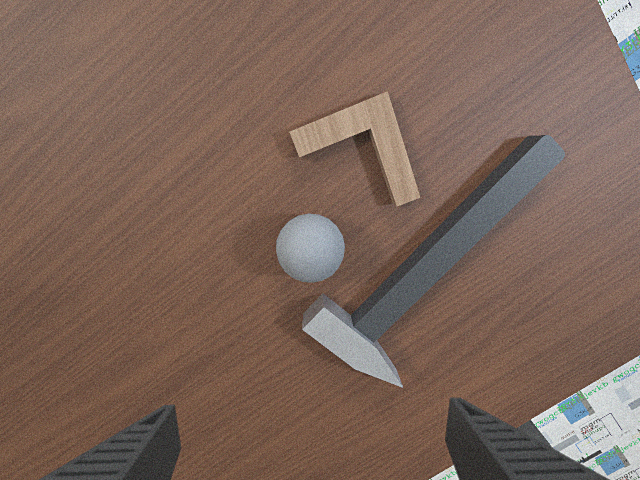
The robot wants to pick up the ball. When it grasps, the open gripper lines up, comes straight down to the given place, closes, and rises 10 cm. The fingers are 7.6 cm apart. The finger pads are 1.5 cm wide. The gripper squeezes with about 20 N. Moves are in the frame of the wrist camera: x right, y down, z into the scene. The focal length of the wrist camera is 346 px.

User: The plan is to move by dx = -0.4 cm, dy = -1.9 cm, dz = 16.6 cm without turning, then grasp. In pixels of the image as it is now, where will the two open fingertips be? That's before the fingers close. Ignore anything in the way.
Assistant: [262, 283] and [362, 281]

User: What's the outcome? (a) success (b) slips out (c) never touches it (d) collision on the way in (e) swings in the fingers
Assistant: b

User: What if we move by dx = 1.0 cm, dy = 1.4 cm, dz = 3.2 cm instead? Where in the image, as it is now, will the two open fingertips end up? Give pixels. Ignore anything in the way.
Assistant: [240, 418] and [443, 412]

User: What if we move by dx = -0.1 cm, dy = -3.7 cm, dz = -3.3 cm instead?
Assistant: [99, 324] and [506, 316]
